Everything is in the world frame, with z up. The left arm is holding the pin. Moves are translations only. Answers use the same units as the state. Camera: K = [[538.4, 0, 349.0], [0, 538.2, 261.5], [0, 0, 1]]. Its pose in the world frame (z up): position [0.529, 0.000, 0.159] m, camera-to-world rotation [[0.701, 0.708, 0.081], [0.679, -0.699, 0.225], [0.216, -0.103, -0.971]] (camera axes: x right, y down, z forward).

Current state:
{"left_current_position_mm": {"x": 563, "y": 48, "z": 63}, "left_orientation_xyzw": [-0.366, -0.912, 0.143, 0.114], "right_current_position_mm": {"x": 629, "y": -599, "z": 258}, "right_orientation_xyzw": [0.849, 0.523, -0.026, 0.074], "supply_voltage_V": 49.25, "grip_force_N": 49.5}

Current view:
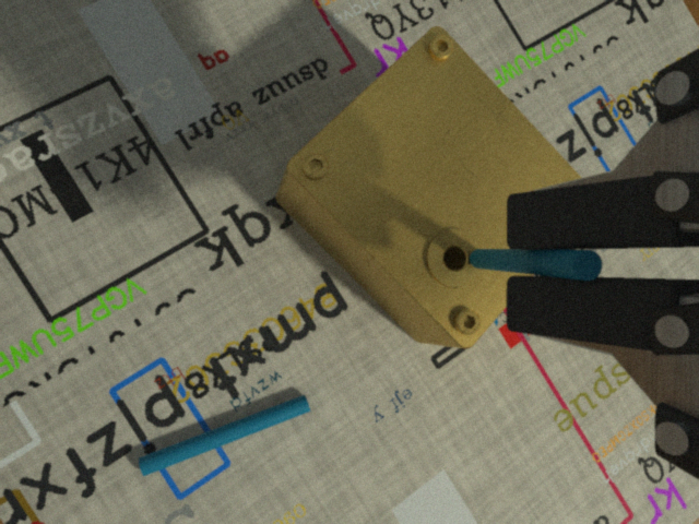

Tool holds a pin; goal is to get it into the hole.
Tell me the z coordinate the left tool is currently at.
63
